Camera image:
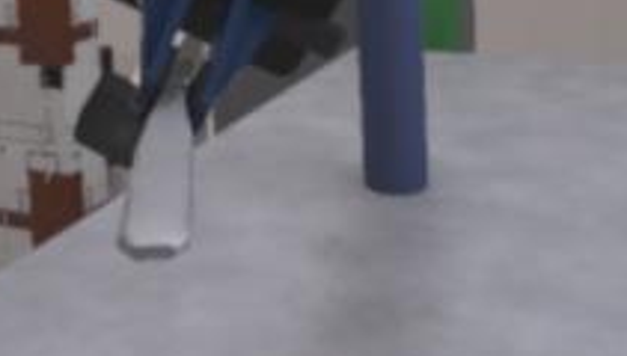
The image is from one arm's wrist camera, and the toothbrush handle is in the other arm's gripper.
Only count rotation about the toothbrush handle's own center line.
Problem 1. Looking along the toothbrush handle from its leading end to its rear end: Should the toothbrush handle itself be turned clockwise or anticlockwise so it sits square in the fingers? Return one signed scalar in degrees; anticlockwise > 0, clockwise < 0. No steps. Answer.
-28.7
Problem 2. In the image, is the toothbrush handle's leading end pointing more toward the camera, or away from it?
Toward
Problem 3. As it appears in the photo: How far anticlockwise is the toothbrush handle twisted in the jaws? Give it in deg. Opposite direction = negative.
+28.7
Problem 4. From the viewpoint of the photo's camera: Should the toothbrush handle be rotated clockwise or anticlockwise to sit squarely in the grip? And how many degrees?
28.7° clockwise
